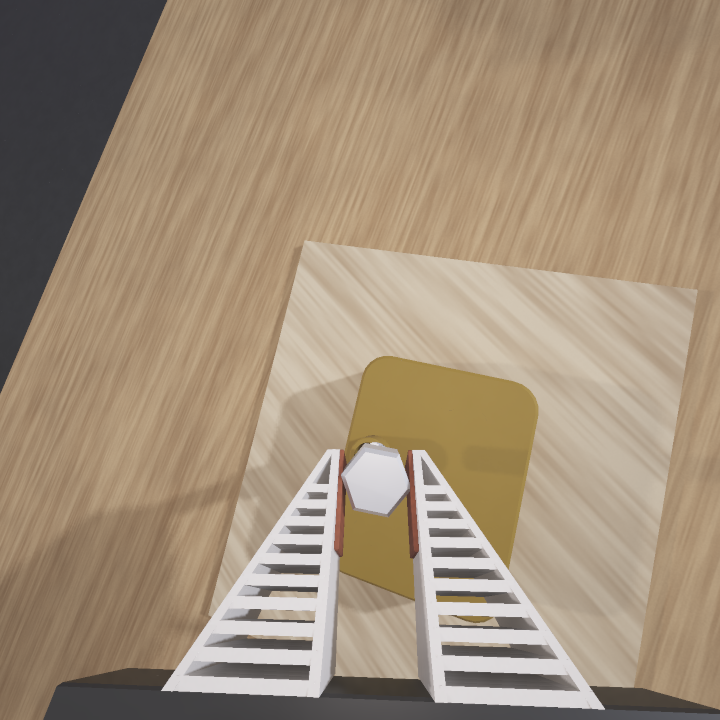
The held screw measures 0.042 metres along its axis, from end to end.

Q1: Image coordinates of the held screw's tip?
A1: [375, 455]
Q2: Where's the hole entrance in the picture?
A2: [367, 457]
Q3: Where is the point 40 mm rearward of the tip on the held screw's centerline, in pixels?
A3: [376, 480]
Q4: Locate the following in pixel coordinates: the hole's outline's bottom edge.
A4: [367, 472]
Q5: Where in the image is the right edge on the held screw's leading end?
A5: [388, 455]
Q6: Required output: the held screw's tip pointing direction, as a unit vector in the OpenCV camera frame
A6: [0.05, 0.12, 0.99]
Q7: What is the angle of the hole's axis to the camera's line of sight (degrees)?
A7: 15 deg
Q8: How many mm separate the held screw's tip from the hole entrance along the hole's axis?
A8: Unclear when looking along the axis: about 2 to 17 mm. A side view would help.
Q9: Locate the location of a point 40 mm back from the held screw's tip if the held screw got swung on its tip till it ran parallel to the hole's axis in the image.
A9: [346, 476]
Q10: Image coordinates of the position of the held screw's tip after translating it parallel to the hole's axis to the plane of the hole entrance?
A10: [378, 453]
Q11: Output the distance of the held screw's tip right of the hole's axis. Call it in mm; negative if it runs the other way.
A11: +4.3
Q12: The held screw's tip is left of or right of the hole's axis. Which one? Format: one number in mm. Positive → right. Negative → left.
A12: +4.3
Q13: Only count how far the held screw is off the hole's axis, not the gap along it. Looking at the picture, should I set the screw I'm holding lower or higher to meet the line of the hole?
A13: lower
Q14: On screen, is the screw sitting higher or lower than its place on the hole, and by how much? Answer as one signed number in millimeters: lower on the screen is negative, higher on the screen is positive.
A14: +1.4 mm
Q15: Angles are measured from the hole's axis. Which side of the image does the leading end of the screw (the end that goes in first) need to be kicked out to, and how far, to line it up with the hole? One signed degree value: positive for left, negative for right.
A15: -11°
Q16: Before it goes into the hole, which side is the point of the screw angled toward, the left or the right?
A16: It's angled toward the left.
